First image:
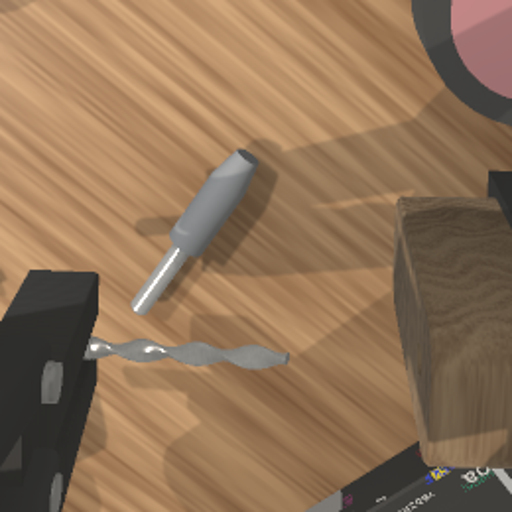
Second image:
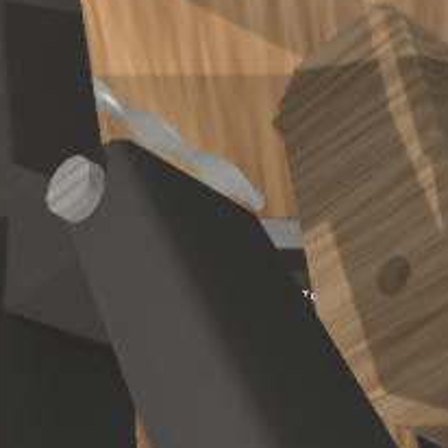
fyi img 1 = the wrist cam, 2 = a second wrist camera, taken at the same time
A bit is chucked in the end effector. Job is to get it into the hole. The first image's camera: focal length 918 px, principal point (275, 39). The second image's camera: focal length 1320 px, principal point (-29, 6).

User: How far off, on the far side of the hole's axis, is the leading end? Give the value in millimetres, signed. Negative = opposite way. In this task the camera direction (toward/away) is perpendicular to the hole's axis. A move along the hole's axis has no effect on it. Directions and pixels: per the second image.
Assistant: 1.7
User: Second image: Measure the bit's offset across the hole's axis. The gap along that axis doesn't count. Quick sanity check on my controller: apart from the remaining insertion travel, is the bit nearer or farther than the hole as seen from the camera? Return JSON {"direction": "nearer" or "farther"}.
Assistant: {"direction": "farther"}
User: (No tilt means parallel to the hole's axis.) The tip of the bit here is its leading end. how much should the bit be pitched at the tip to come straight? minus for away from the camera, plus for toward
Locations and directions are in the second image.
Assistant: -11°
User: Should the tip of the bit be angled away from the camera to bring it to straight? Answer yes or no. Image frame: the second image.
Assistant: yes
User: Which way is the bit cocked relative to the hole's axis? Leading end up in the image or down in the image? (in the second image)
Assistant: Down
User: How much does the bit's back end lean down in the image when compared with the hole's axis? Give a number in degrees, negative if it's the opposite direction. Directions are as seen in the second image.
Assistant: -3
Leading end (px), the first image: (287, 358)
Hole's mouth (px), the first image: (419, 358)
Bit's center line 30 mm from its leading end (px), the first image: (107, 348)
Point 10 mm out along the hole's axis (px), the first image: (354, 357)
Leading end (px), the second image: (258, 200)
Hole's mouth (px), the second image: (393, 275)
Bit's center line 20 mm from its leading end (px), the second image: (115, 108)
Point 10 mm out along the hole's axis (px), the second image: (333, 240)
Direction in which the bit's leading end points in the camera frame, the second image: [0.83, 0.53, 0.18]
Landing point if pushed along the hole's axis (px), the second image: (383, 272)
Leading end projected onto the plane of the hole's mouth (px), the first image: (418, 361)
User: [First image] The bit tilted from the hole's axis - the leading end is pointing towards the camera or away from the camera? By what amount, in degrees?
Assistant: Towards, 11 degrees
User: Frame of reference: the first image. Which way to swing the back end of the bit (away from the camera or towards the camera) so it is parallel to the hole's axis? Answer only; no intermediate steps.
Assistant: Towards
